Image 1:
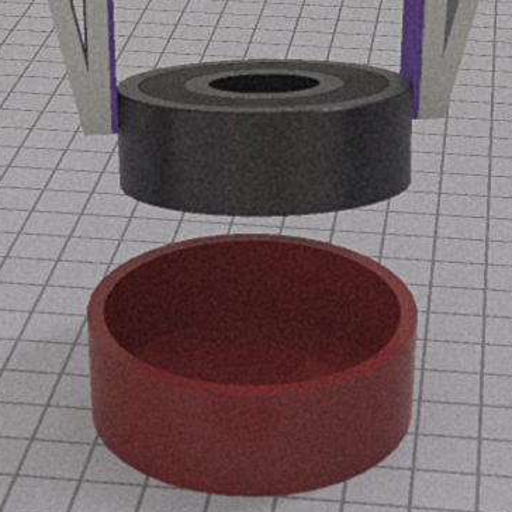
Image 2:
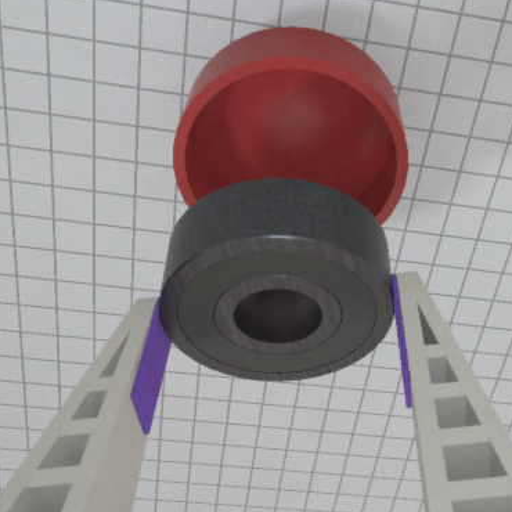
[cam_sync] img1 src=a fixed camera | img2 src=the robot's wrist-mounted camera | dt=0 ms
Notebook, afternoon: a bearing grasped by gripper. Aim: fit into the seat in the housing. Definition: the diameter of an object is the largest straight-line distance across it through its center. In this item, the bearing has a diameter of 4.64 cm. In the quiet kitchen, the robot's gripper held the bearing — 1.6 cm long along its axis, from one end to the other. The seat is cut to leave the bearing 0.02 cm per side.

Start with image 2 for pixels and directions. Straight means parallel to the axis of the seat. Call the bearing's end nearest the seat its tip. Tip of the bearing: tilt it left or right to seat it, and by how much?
Right by 2°
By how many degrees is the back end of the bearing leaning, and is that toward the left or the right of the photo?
2°, toward the right.
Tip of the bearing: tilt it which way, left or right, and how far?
2° to the right
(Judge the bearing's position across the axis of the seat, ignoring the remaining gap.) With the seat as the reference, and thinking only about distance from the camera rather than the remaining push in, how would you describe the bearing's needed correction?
Closer to the camera
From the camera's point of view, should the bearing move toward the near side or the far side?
Toward the near side.
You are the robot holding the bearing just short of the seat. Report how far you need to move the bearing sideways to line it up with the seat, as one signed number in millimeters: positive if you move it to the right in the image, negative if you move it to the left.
+1.1 mm
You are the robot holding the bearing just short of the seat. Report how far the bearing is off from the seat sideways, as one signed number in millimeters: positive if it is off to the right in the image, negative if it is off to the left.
-1.1 mm
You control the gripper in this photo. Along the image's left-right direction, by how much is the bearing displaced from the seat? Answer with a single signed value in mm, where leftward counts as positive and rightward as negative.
+1.1 mm
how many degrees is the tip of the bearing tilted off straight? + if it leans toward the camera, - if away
+11°
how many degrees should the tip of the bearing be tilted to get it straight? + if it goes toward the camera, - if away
-11°
